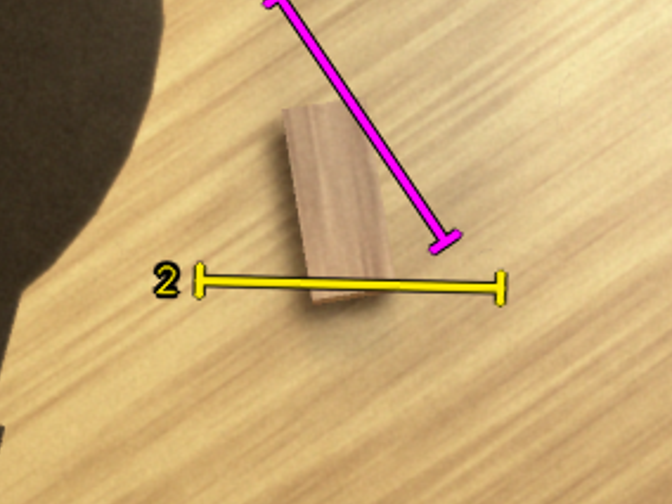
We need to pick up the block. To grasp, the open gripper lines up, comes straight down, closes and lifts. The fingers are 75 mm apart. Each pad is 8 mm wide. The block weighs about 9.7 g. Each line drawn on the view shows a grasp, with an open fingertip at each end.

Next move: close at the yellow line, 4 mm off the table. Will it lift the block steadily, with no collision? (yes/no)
yes
